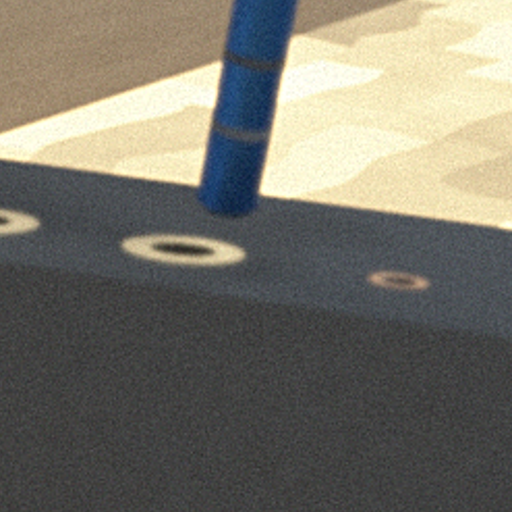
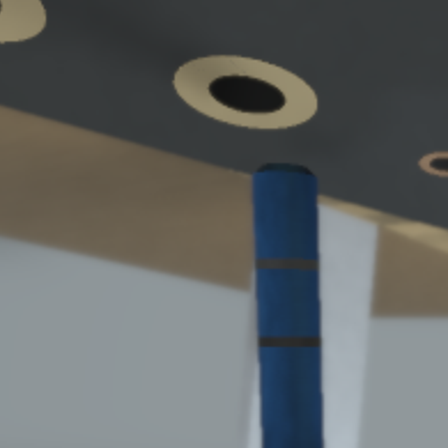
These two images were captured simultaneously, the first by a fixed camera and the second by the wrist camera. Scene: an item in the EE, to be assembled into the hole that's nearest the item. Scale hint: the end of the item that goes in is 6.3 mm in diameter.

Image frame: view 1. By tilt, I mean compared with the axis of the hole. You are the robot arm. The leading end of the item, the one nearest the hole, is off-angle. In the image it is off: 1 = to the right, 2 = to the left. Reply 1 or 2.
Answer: 2
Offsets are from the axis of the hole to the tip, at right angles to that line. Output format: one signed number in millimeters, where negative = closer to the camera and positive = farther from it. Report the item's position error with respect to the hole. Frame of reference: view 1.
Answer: -2.9
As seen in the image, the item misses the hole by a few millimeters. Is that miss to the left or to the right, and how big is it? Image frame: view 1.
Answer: To the right, 3.9 mm
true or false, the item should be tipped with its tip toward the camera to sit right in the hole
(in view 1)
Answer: true
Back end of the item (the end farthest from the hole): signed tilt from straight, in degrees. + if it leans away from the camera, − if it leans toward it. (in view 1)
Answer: -13°
